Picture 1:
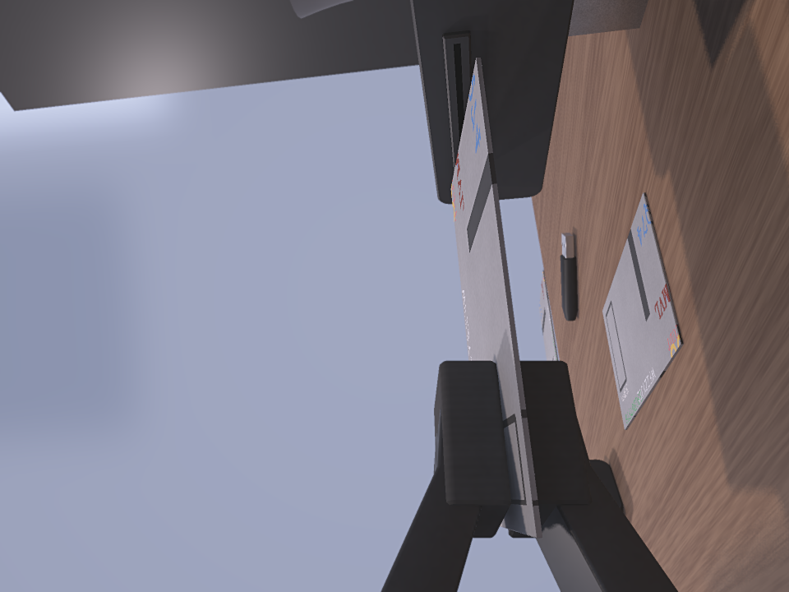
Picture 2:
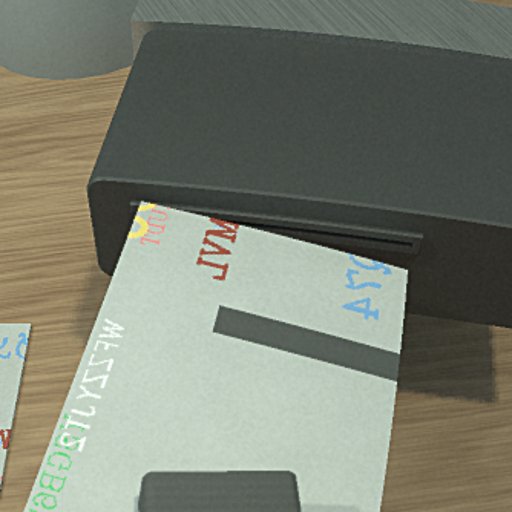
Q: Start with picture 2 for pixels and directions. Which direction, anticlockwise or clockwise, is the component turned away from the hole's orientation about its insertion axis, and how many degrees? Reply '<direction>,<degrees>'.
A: clockwise,8
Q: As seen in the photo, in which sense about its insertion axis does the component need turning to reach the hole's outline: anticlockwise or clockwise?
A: anticlockwise
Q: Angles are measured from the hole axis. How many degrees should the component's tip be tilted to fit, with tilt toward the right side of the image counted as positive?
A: -4°
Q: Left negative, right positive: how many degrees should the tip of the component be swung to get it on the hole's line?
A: -4°
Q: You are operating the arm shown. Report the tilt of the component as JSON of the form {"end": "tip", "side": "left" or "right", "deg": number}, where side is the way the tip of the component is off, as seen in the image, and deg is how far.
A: {"end": "tip", "side": "right", "deg": 4}
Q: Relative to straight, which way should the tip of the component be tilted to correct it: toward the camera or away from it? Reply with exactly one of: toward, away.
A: away
